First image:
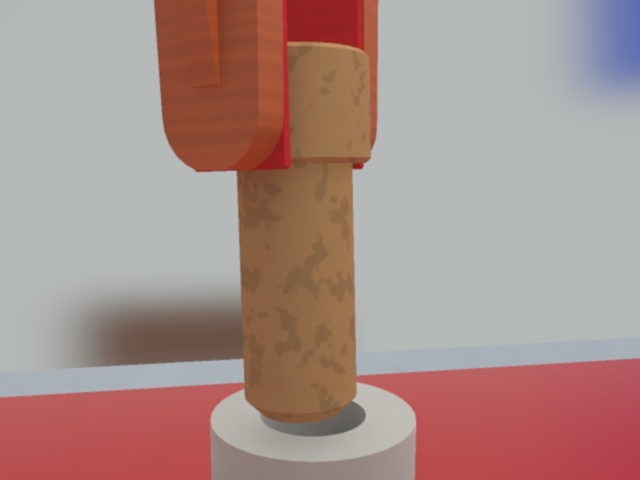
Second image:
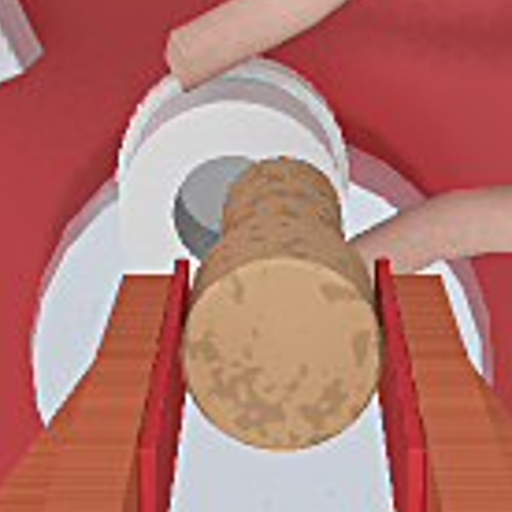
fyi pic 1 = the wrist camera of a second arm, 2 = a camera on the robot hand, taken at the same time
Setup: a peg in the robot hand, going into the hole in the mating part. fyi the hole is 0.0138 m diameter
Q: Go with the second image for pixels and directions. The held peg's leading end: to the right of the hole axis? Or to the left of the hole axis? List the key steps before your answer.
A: Tip at (281, 208), hole at (232, 213)
Gap along the axis ≈ 3.1 mm
Pushed straight in, it lands at (281, 201)
Its miss has a component of 49.5 px to the right
Scale that way ≈ 8.54 px/mm
Offset = 49.5 / 8.54 = 5.8 mm
Answer: Right
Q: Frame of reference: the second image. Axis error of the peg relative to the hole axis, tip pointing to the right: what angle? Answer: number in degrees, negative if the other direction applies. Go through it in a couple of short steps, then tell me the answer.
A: Tip at (281, 208)
30 mm back along its center line: (281, 307)
If it were straight, that would be at (289, 295)
The difference has a component of 7.6 px to the left
At about 10.47 px/mm, that's 7.6 / 10.47 = 0.7 mm
Its back end leans asin(0.7 / 30) = 1° that way, so its tip points to the right
Answer: 1
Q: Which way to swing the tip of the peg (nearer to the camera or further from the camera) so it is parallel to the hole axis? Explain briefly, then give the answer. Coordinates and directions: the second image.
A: If it were straight, the peg would be seen about 16° from end-on
It's seen about 18° from end-on
Its back end leans 18 - 16 = 2° further from the camera, so its tip points nearer to the camera
Answer: Further
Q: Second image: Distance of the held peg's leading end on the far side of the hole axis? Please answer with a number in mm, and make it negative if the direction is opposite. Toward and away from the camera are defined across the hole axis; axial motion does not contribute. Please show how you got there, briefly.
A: The second image: tip at (281, 208), hole at (232, 213)
The first image: tip at (301, 407), hole at (313, 413)
Let g be the gap along the axis, d the offset away from the second image's camera, and s the offset to the right in the second image
s ≈ 5.8 mm
In the second image it looks -0.6 mm out along the axis: 0.27 g + 0.96 d - 0.06 s = -0.6
In the first image it looks 0.7 mm out along the axis: 0.92 g + 0.17 d - 0.35 s = 0.7
Solving: g = 3.2 mm, d = -1.2 mm
Answer: -1.2
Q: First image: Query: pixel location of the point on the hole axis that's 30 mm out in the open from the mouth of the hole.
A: (313, 183)
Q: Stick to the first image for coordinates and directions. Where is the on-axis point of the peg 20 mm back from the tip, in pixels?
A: (296, 244)
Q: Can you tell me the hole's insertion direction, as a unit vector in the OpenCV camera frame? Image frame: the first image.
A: [0.00, 0.99, 0.14]
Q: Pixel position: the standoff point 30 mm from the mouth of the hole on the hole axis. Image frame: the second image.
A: (229, 298)
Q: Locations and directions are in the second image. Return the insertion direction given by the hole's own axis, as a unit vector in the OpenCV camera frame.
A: [-0.02, -0.11, 0.99]
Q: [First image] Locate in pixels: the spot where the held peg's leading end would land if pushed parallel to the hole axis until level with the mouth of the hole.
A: (301, 432)
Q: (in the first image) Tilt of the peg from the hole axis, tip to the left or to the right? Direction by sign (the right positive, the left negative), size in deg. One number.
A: 1
